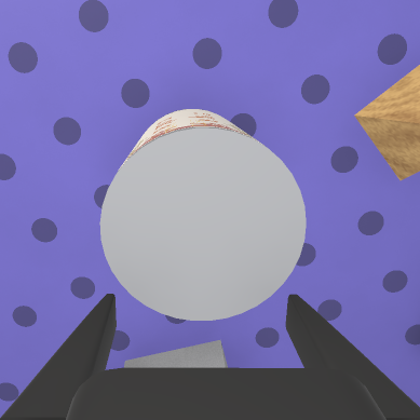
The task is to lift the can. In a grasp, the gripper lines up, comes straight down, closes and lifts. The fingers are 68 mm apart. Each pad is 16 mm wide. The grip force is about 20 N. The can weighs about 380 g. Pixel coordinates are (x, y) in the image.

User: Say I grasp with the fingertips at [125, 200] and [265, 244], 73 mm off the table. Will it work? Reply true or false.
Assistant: false
